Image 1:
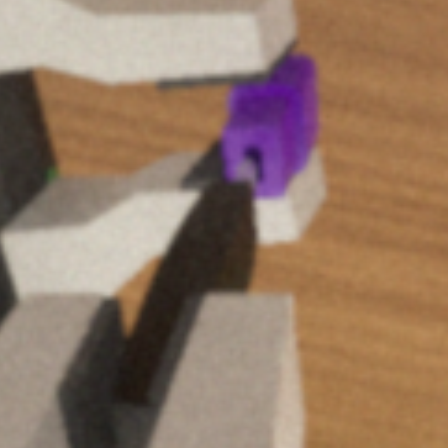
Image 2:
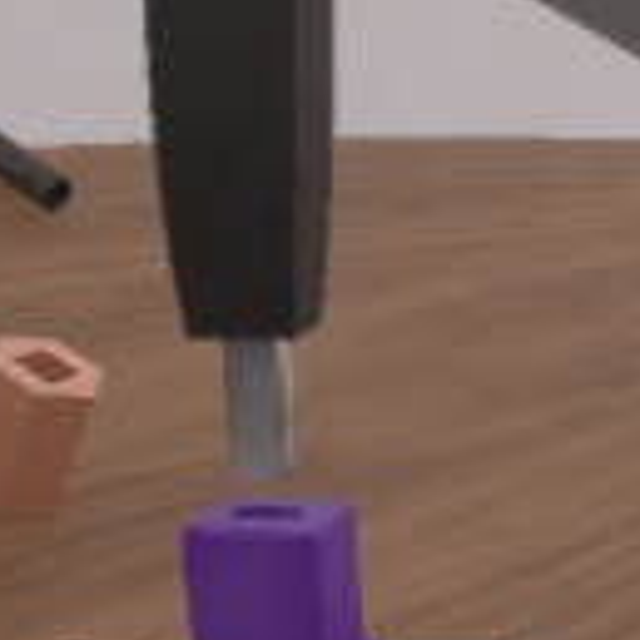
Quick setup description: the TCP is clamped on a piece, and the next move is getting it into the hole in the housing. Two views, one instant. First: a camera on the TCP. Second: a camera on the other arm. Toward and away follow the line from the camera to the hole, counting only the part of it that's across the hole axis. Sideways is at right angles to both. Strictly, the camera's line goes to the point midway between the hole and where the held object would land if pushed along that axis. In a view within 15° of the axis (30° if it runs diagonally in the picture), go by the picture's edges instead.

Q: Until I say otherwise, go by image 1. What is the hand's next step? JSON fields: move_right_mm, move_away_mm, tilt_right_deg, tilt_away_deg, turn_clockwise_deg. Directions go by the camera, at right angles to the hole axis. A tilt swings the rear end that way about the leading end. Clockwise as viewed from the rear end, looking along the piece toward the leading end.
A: {"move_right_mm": 0.0, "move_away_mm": 0.0, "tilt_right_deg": 0, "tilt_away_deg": 0, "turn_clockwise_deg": 0}

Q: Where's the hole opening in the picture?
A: (253, 164)

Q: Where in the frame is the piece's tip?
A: (249, 173)

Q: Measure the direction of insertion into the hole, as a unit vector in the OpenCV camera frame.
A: [-0.01, -0.52, 0.86]

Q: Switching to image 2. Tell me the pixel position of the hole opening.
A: (267, 512)

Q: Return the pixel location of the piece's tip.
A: (264, 476)

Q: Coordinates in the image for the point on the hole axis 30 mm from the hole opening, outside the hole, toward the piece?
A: (242, 84)

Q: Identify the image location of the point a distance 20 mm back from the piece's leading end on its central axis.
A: (246, 192)

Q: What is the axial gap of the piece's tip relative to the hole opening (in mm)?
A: 2.7

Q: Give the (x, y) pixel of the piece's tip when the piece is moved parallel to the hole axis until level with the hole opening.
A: (267, 512)

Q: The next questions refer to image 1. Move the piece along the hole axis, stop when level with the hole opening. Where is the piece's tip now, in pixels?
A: (253, 164)

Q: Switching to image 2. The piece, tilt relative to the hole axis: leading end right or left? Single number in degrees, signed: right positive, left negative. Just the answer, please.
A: 0
